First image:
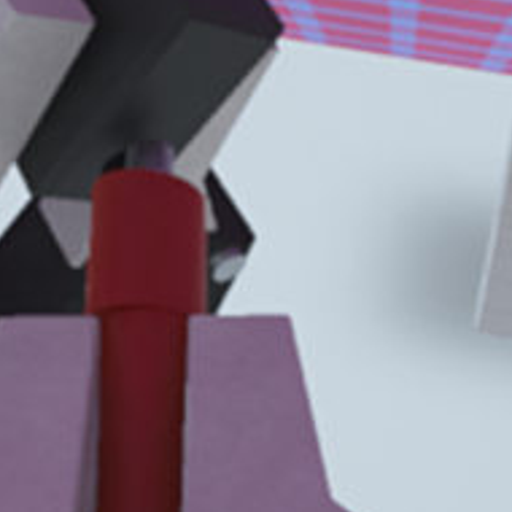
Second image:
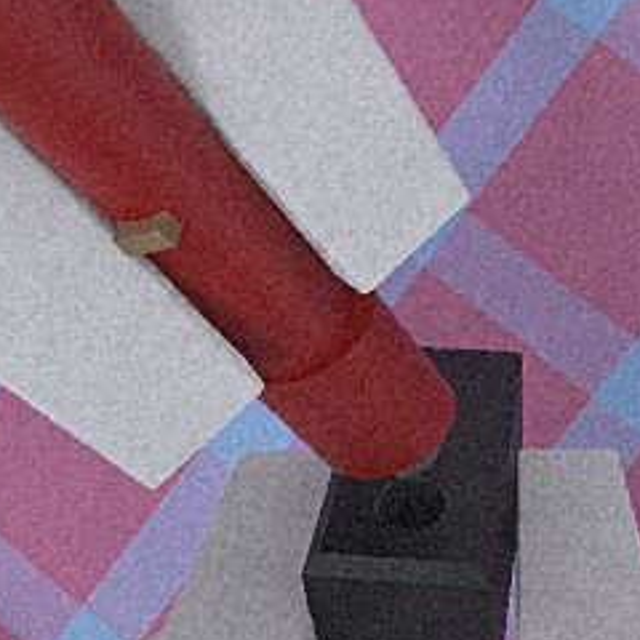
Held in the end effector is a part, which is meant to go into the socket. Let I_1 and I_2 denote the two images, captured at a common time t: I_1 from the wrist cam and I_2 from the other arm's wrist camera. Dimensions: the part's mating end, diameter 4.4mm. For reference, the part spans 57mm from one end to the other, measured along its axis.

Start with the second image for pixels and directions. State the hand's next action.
Swing the part's back end 21° to the right and 14° further from the camera, pivoting on its tip. Shift the part 3.7 mm nearer to the camera. Then push it straight in.
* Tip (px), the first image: (150, 151)
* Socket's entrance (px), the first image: (125, 166)
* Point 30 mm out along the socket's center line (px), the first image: (268, 435)
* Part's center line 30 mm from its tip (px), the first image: (142, 466)
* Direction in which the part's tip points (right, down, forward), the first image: [0.00, -0.87, 0.49]
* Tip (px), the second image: (412, 451)
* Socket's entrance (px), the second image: (411, 502)
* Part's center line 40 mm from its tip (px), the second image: (72, 75)
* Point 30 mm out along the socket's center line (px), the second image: (375, 137)
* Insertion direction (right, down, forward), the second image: [0.03, 0.77, 0.64]
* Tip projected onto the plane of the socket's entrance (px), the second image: (414, 466)
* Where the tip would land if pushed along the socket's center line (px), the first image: (144, 140)
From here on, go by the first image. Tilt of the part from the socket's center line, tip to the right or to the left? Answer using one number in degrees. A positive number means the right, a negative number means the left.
25
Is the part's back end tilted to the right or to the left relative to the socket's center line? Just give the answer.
Left
